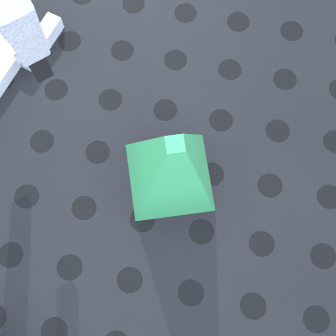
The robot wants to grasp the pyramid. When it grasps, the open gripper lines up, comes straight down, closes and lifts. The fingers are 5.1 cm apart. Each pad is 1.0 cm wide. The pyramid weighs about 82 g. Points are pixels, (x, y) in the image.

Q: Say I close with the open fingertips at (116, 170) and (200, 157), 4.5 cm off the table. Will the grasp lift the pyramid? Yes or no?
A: Yes
